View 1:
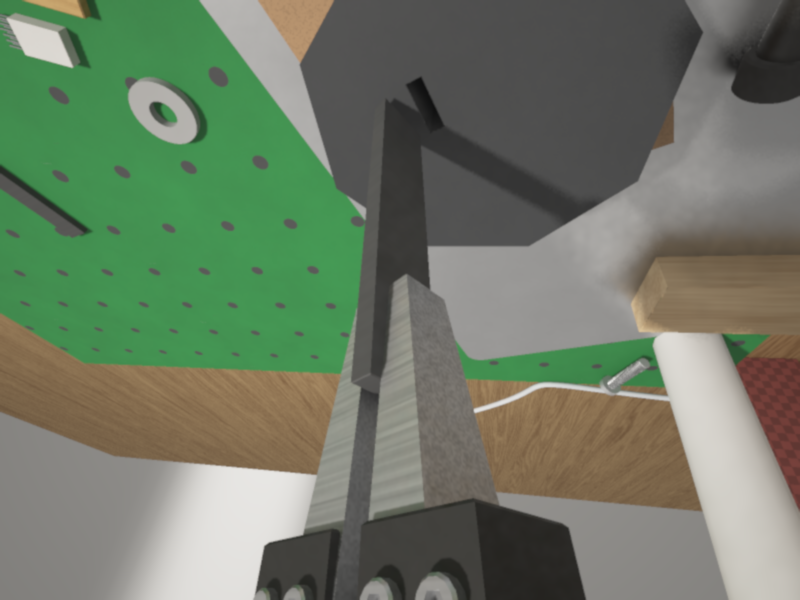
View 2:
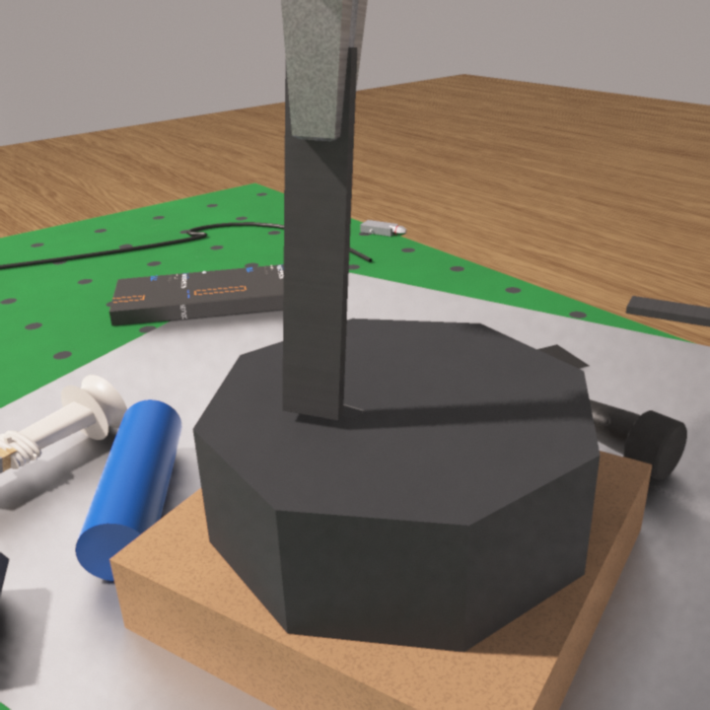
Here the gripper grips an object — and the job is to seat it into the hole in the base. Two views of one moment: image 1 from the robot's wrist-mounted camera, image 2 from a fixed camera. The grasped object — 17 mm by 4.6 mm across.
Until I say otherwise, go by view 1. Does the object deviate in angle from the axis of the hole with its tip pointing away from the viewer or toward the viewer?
away

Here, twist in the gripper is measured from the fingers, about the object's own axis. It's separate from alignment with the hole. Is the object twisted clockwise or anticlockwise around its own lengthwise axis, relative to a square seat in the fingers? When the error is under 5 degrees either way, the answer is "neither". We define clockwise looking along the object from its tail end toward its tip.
neither

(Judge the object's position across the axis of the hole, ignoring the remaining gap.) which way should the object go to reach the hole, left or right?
right

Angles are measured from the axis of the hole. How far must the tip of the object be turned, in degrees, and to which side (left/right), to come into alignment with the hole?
6 degrees, right

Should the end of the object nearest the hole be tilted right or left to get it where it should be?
right

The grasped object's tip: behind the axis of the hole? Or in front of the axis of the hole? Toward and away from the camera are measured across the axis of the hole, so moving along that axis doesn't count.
behind

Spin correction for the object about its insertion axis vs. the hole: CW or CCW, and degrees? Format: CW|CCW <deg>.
CW 14
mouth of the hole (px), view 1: [426, 106]
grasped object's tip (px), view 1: [398, 121]
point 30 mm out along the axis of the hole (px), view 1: [417, 160]
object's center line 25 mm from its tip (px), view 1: [398, 162]
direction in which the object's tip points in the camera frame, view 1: [0.00, -0.77, 0.64]
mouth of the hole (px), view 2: [333, 407]
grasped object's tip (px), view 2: [312, 412]
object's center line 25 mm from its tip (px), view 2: [314, 330]
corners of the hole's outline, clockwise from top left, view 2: [304, 403], [314, 395], [363, 410], [354, 419]
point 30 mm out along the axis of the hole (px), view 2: [328, 315]
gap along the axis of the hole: 3.0 mm
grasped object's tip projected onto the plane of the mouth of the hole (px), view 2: [313, 421]
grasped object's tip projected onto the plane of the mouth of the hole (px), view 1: [399, 117]
